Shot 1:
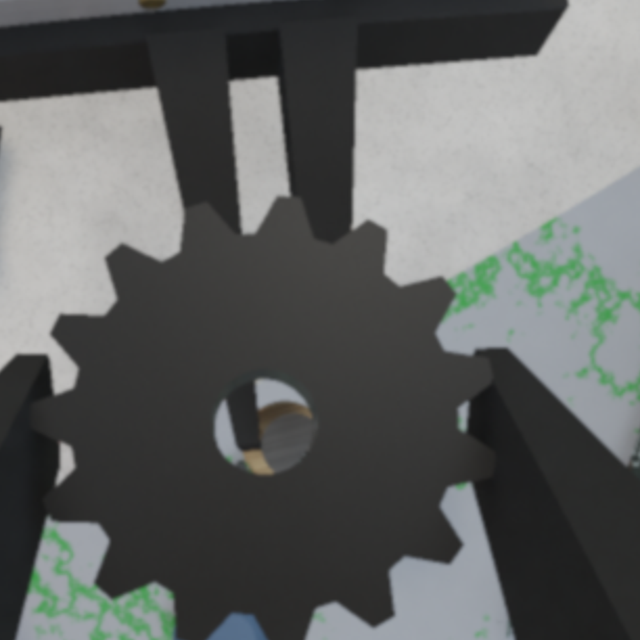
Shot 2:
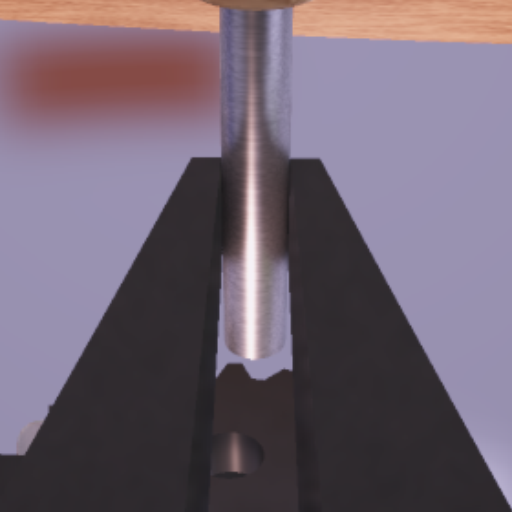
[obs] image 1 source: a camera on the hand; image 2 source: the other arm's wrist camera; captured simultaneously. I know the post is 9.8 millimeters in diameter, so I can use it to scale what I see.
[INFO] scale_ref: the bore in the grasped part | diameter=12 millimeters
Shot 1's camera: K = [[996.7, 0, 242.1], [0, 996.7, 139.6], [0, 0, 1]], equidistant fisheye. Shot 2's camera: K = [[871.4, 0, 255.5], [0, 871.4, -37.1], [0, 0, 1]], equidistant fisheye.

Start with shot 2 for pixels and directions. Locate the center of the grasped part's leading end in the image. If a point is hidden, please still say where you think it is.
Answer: (229, 454)
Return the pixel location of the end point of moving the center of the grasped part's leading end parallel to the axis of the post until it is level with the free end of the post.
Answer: (227, 351)
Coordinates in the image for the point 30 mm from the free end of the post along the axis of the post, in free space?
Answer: (254, 461)
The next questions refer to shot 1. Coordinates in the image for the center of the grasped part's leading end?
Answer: (263, 427)
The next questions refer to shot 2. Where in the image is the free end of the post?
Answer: (255, 339)
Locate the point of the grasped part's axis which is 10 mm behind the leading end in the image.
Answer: (230, 492)
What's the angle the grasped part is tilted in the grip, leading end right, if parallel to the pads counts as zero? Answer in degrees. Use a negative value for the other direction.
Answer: -1
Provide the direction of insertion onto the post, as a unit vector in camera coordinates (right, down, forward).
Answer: [0.00, -0.96, -0.27]
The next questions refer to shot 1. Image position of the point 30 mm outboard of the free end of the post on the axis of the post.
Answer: (303, 448)
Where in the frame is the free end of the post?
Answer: (294, 446)
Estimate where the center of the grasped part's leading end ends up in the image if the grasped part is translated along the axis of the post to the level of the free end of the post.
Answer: (263, 428)
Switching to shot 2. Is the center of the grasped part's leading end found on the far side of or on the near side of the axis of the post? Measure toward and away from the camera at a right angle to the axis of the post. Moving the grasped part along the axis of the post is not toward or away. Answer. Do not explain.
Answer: Near side
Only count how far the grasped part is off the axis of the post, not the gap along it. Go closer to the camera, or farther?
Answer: Farther.
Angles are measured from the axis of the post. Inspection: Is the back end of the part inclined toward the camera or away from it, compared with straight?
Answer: The back end is inclined 4° toward the camera.
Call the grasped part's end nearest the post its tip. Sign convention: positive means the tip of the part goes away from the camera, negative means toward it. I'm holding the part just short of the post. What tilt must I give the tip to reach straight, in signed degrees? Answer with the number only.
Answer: -4
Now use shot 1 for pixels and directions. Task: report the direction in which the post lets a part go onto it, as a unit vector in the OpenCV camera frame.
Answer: [0.02, 0.29, 0.96]
